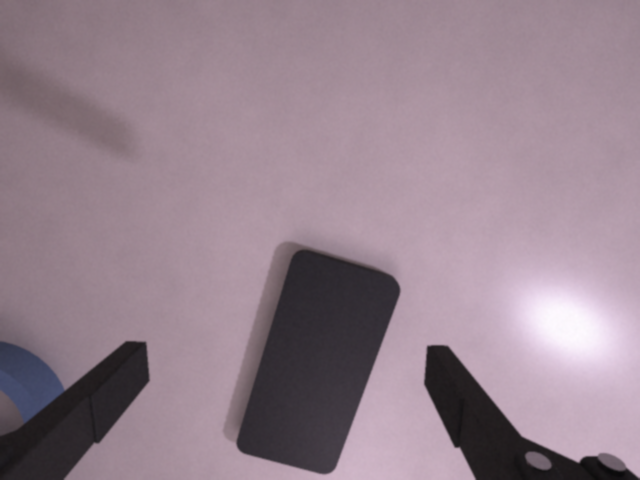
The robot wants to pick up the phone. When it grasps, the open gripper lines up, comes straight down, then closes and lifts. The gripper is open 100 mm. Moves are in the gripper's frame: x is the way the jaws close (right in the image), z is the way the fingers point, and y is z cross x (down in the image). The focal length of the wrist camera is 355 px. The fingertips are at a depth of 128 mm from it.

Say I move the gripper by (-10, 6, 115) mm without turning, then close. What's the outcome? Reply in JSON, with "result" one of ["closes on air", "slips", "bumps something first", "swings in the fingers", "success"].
{"result": "bumps something first"}

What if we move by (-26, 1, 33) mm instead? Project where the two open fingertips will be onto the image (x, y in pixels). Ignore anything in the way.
(126, 324) and (347, 327)

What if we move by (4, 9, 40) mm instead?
(197, 334) and (407, 336)

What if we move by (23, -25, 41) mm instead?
(236, 265) and (453, 268)

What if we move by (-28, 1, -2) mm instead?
(66, 367) and (348, 371)
